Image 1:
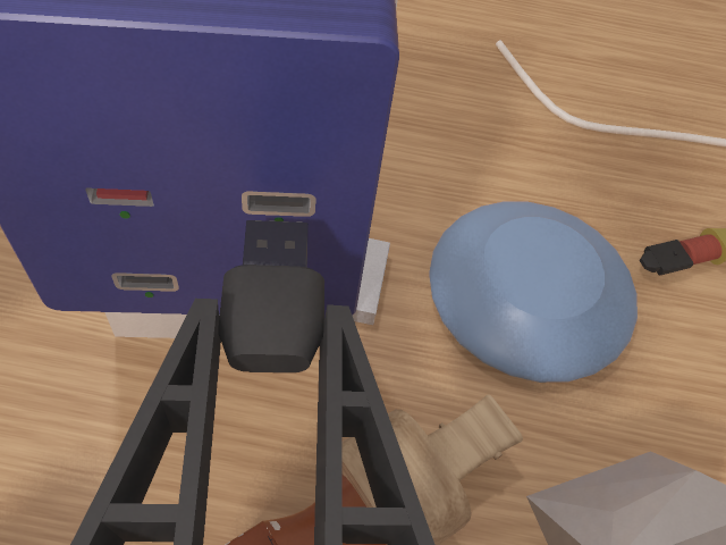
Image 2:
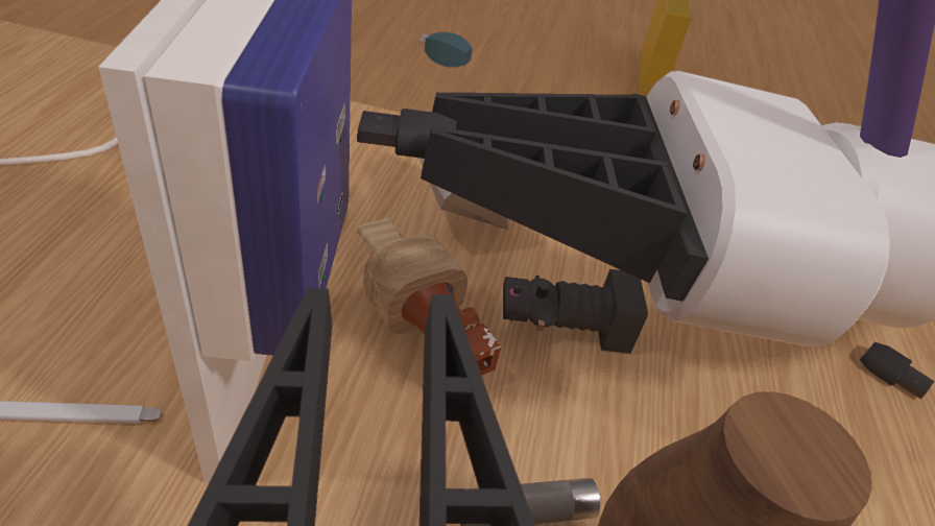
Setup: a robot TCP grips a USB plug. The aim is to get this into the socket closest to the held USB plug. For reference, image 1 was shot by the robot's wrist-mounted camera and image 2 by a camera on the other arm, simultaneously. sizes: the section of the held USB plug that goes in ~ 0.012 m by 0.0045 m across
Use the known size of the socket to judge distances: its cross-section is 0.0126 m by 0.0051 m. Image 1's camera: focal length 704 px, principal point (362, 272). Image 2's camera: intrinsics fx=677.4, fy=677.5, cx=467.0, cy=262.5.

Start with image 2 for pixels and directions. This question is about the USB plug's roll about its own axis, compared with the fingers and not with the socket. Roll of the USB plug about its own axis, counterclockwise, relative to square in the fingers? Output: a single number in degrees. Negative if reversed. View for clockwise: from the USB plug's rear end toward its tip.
2.4

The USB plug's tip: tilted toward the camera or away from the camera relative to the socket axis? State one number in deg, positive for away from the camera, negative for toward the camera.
0.1

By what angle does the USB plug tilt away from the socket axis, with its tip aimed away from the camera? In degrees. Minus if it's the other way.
0.1
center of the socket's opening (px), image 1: (278, 204)
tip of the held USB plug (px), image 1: (277, 227)
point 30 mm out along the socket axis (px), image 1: (271, 335)
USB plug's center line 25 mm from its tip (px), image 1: (270, 340)
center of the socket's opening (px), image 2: (340, 124)
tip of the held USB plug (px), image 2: (359, 126)
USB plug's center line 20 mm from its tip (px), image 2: (423, 134)
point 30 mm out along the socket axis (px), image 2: (436, 136)
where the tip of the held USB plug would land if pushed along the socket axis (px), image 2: (340, 123)
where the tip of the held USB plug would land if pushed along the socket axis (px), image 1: (278, 203)

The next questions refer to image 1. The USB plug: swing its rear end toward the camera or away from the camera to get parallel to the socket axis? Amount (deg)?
0.0°
